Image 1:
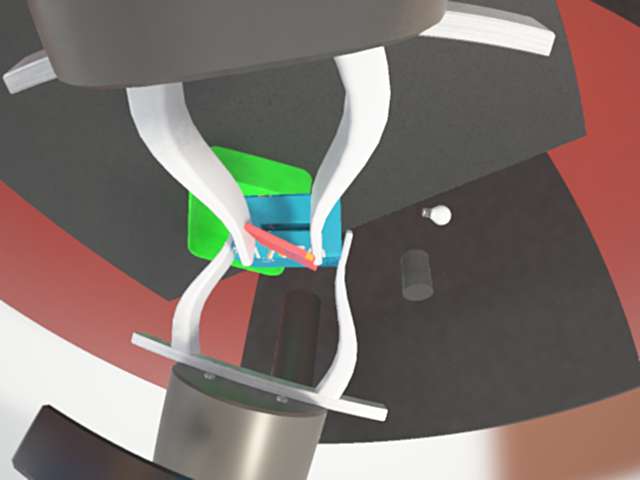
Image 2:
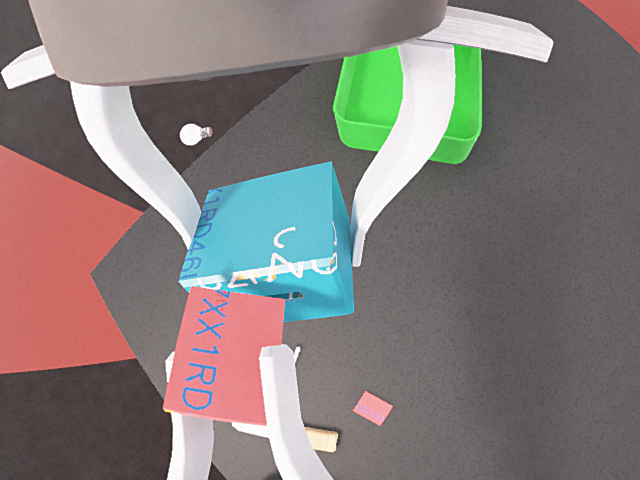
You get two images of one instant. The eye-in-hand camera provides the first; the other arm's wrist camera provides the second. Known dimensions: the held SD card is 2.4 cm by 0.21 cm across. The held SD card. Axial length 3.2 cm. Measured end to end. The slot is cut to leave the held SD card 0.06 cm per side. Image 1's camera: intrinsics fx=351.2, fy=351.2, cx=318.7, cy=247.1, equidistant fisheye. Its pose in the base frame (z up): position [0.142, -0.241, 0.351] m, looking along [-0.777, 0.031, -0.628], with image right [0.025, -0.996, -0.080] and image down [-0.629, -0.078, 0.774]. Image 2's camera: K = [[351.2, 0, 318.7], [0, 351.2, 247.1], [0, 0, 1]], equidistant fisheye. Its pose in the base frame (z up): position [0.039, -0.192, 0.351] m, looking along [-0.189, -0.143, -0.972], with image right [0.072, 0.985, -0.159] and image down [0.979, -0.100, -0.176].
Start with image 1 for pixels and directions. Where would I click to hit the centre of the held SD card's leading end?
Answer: (288, 255)
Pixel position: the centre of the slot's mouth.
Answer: (290, 226)
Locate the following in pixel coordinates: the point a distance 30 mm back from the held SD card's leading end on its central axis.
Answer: (278, 242)
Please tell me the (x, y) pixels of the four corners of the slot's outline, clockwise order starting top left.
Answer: (260, 223), (320, 222), (320, 229), (260, 231)
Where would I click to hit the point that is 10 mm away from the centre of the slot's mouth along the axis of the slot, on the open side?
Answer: (287, 221)
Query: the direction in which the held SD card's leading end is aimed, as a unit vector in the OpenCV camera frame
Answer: [0.02, 0.15, 0.99]
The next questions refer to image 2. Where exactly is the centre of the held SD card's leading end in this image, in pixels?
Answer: (237, 294)
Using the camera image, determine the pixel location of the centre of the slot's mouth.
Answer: (260, 301)
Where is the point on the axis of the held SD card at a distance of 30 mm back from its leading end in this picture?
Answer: (219, 410)
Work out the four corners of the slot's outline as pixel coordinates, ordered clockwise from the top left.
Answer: (220, 302), (299, 292), (303, 298), (225, 308)
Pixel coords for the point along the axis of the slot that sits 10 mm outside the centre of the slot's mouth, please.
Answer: (256, 331)
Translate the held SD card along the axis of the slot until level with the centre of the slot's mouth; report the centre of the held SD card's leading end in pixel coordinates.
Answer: (241, 275)
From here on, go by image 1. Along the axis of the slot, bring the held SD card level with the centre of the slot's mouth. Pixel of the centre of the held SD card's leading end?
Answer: (290, 257)
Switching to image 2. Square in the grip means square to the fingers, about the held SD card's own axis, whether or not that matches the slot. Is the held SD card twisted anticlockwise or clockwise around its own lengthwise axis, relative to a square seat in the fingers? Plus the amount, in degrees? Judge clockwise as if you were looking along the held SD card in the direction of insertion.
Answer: Clockwise, 26°
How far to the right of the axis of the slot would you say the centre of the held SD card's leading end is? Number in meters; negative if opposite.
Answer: -0.006
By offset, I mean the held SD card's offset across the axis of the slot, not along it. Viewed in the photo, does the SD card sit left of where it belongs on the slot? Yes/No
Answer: Yes
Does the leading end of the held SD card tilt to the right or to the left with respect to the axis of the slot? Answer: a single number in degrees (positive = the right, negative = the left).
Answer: 0
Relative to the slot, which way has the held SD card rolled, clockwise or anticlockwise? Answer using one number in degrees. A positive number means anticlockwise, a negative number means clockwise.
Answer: -26
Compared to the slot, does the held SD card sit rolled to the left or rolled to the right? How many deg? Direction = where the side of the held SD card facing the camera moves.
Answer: Right, 26°
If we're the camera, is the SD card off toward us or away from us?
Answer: toward us
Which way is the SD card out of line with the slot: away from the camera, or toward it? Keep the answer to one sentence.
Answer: It is out of line toward the camera.
